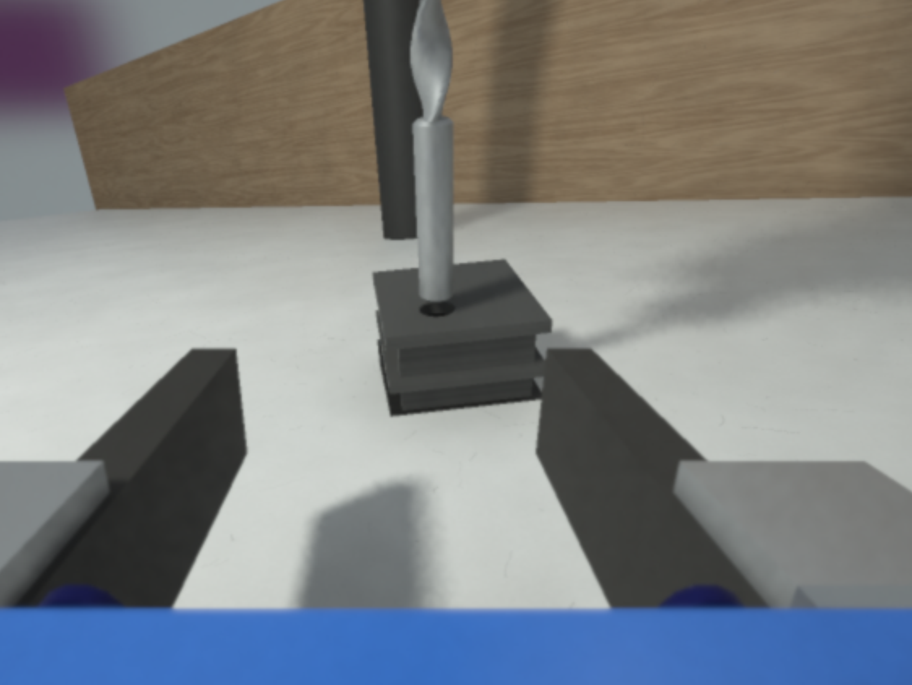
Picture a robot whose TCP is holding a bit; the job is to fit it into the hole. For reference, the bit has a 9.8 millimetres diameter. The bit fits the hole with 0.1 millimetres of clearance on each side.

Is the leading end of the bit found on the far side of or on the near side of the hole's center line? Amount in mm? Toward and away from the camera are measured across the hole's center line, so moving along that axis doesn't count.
0.0 mm
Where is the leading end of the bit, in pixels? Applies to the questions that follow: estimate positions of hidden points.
(436, 296)
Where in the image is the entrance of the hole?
(437, 308)
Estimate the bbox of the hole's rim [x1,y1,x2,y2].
[419, 301, 454, 316]
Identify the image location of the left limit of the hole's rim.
(419, 309)
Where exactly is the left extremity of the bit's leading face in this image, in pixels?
(423, 297)
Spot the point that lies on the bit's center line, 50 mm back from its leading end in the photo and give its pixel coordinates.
(432, 105)
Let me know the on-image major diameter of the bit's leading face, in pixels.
27 px
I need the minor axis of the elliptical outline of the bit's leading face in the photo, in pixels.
11 px
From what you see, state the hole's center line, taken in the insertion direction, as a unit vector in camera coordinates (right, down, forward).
[0.06, 0.84, 0.54]
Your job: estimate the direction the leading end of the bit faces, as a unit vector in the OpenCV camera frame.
[0.06, 0.84, 0.54]
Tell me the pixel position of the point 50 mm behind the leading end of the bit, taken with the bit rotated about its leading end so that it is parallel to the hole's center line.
(432, 105)
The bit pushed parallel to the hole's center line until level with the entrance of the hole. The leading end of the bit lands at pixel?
(437, 308)
